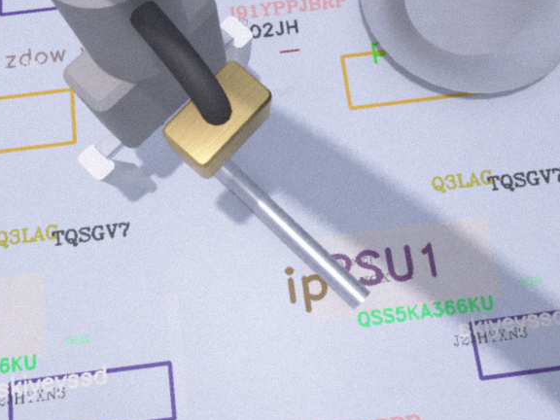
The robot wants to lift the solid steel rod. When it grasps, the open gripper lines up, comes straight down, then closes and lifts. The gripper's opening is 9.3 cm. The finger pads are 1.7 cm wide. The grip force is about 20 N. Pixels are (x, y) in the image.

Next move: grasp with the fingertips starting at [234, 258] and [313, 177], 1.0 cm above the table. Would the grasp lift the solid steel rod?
Yes.
